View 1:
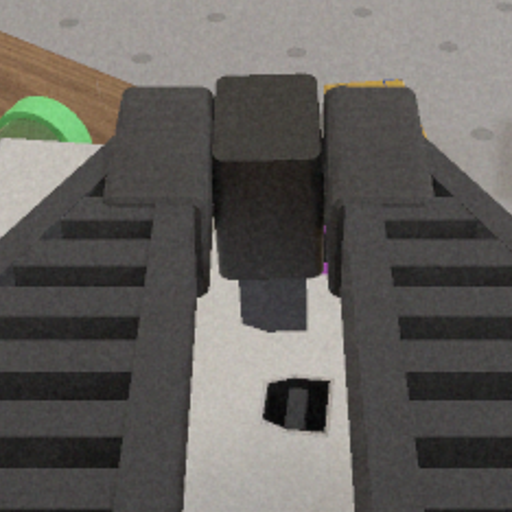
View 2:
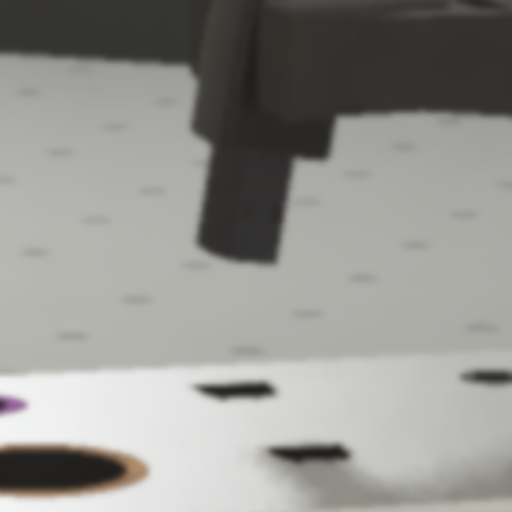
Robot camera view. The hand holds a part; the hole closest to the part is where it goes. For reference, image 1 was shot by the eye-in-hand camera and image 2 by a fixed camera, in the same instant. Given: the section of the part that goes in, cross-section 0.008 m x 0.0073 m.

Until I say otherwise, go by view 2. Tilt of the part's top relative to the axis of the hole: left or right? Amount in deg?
Right, 9°

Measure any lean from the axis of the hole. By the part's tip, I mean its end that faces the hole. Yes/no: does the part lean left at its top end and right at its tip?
no

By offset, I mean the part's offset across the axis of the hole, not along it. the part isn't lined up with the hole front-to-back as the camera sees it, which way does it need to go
back, away from the camera

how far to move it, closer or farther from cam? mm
farther, 2.8 mm

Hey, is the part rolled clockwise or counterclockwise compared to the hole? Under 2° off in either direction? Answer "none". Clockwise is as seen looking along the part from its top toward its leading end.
Counterclockwise

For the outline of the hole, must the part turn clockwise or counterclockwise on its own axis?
Clockwise
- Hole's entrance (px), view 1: (296, 403)
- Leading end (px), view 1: (274, 304)
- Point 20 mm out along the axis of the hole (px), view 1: (298, 279)
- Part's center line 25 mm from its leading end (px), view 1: (267, 148)
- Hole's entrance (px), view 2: (237, 391)
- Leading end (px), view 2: (240, 256)
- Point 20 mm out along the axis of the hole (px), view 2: (239, 209)
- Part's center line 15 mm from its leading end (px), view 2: (263, 120)
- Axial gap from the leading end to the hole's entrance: 15.4 mm
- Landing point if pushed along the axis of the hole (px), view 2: (239, 397)
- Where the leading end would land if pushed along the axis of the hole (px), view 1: (273, 398)

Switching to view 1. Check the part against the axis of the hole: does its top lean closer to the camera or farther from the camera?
Closer

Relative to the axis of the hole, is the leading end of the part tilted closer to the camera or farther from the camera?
Farther
